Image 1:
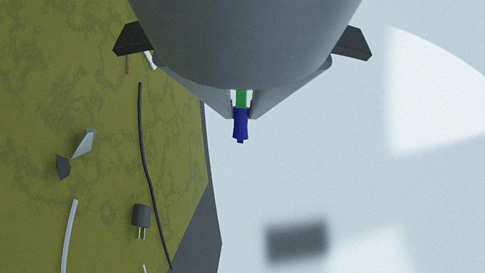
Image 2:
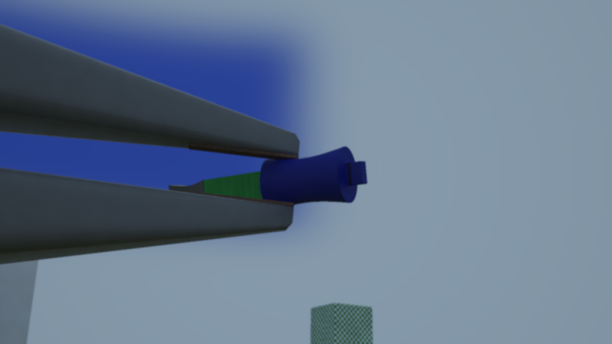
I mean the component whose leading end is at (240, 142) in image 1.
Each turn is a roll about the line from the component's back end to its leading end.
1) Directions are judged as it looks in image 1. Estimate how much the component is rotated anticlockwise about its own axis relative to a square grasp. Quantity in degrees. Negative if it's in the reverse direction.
-15
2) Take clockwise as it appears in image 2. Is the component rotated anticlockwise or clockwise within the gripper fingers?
Anticlockwise
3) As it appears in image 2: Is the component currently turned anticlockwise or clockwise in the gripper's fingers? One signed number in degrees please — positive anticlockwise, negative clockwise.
15
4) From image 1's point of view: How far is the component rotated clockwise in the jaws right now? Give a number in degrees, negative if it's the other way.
15
